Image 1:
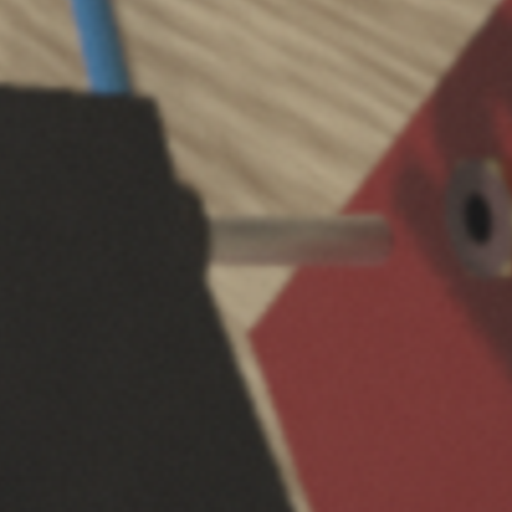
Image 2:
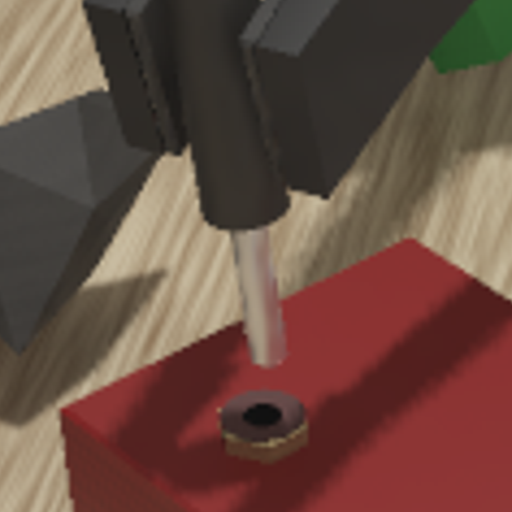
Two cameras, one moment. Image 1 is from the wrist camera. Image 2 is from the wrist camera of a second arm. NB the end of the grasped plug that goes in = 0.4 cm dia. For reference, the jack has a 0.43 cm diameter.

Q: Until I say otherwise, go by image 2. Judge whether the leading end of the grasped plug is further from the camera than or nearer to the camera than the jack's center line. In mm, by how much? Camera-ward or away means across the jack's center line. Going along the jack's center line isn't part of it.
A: 1.2 mm nearer
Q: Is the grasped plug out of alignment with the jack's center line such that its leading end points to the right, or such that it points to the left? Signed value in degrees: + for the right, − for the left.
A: 5
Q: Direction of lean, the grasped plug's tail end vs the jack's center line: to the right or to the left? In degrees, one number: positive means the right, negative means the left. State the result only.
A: -5
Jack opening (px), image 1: [478, 218]
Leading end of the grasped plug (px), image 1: [383, 239]
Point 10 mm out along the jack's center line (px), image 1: [368, 228]
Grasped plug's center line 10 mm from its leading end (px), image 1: [273, 240]
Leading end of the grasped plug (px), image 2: [269, 359]
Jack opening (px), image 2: [262, 415]
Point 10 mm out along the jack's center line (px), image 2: [257, 338]
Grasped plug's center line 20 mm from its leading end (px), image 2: [243, 190]
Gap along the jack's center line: 8.0 mm
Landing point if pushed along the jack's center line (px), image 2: [273, 421]
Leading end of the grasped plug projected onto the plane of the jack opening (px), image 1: [471, 231]
